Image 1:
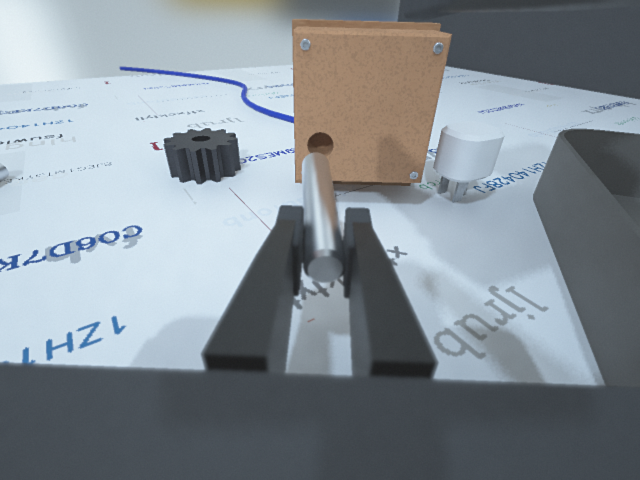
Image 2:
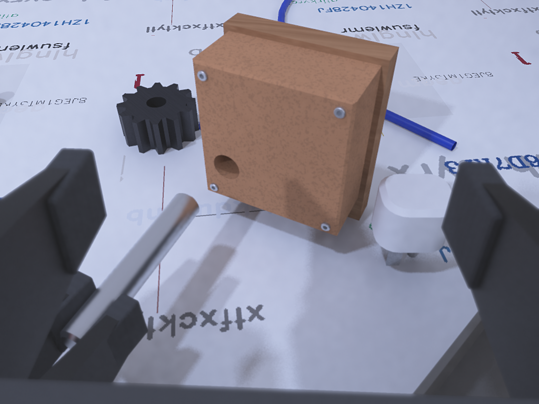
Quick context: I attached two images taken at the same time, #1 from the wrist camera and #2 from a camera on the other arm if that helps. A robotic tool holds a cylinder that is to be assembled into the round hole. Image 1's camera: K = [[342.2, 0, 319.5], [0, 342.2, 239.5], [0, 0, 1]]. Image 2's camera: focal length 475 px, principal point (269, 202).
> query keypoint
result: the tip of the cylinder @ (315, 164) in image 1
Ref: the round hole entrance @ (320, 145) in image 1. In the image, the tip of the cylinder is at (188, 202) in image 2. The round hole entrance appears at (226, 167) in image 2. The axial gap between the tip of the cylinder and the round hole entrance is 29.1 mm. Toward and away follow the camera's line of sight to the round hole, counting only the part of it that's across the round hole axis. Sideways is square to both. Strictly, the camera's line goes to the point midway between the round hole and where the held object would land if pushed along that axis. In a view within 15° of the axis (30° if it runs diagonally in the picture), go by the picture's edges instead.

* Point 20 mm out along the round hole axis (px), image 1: (320, 159)
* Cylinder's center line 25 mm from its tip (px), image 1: (317, 189)
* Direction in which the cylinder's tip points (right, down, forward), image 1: [-0.05, -0.57, 0.82]
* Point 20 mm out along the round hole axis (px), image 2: (203, 192)
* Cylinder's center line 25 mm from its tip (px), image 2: (156, 241)
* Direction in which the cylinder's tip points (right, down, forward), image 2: [0.40, -0.64, 0.66]
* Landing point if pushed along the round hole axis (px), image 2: (222, 164)
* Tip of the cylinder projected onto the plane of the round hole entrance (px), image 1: (316, 143)
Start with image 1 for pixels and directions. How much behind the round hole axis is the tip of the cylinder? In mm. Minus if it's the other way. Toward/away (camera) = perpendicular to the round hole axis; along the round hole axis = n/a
-1.0
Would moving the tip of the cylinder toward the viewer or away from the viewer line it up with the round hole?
Away
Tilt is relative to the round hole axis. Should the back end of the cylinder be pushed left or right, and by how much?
Left, 3°
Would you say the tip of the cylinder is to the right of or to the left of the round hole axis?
Left
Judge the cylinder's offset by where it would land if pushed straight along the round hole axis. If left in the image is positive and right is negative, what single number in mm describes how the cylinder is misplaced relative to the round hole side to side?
+2.0 mm
